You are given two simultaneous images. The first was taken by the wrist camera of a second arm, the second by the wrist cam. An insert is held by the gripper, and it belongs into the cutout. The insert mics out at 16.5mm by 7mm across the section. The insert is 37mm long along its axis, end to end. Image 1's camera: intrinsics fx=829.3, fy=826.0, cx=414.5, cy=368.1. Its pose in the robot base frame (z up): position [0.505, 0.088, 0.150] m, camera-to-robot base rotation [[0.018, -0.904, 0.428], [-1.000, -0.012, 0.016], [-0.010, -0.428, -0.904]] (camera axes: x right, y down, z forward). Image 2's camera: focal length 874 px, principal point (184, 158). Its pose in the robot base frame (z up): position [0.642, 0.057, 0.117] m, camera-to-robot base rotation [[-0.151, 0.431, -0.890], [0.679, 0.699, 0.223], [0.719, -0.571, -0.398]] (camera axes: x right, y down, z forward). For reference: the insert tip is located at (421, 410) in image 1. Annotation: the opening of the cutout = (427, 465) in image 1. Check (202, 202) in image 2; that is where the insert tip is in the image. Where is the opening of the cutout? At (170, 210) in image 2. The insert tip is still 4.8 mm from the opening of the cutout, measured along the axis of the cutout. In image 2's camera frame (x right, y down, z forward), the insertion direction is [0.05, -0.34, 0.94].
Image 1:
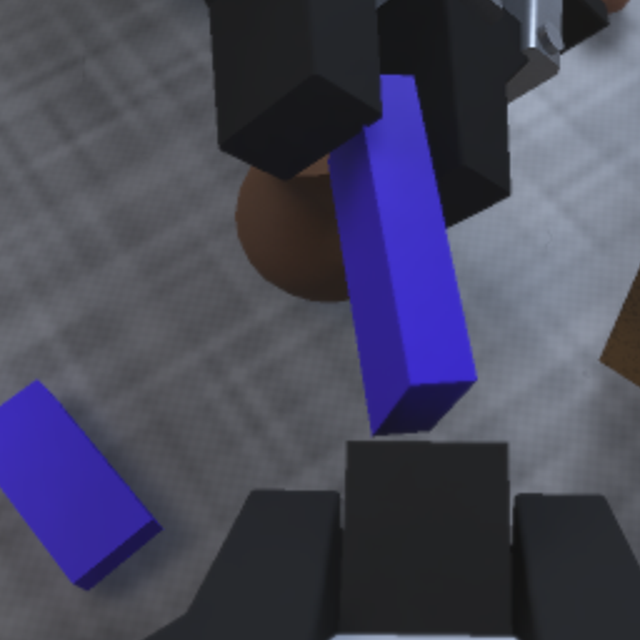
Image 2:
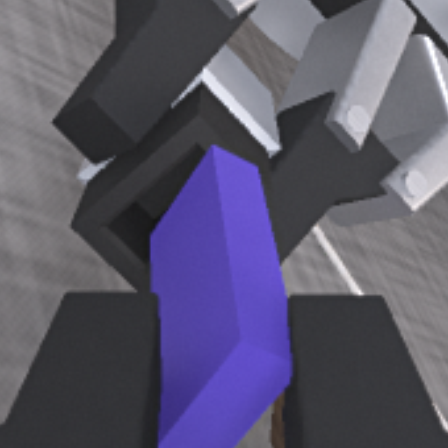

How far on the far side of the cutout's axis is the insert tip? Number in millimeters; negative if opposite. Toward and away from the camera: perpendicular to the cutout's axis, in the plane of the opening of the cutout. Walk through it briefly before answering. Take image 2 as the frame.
Image 2: tip at (202, 202), cutout at (170, 210)
Image 1: tip at (421, 410), cutout at (427, 465)
Let g be the gap along the axis, d the offset away from image 2's camera, and s the offset to the right in image 2
s ≈ 4.4 mm
In image 2 it looks -1.7 mm out along the axis: 0.4 g + 0.91 d - 0.04 s = -1.7
In image 1 it looks 5.8 mm out along the axis: 0.98 g - 0.14 d + 0.12 s = 5.8
Solving: g = 4.8 mm, d = -3.8 mm
Final answer: -3.8

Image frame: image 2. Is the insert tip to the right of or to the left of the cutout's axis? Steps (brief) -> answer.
Tip at (202, 202), cutout at (170, 210)
Gap along the axis ≈ 4.8 mm
Pushed straight in, it lands at (203, 188)
Its miss has a component of 30.9 px right
Scale that way ≈ 7.08 px/mm
Offset = 30.9 / 7.08 = 4.4 mm
Final answer: Right

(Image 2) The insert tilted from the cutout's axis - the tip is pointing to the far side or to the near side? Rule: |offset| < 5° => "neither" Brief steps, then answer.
Tip at (202, 202)
30 mm back along its center line: (220, 356)
If it were straight, that would be at (195, 316)
The difference has a component of 40.4 px to the far side
At about 8.32 px/mm, that's 40.4 / 8.32 = 4.9 mm
Its rear end leans asin(4.9 / 30) = 9° that way, so its tip points to the near side
Final answer: Near side

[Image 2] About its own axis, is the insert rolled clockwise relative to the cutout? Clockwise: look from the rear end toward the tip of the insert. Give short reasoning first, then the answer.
Across its tip, its midline runs from (180, 191) to (224, 212)
Matched to the cutout, that would run from (185, 186) to (219, 217)
So it's rolled about 17° counterclockwise
Final answer: No

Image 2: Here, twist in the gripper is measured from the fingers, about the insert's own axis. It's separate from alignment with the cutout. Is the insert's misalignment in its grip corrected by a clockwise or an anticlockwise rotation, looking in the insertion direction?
Anticlockwise

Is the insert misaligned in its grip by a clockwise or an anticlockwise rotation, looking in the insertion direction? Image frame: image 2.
Clockwise

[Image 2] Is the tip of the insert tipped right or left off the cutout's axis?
Left

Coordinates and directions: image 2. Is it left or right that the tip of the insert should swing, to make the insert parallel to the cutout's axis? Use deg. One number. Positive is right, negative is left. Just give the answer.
6

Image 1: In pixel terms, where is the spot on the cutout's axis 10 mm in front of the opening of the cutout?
(428, 379)

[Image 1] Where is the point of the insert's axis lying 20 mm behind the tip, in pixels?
(390, 246)

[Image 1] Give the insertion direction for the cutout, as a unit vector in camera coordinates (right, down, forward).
[-0.02, 0.96, -0.29]

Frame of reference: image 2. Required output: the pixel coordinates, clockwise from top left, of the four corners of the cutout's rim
(105, 228), (196, 150), (236, 191), (145, 267)

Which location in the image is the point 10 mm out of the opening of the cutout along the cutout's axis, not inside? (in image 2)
(165, 240)

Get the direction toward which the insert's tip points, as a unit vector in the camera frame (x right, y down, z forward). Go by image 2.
[-0.04, -0.50, 0.86]

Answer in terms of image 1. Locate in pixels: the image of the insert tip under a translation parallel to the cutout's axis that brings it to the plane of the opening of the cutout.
(420, 454)
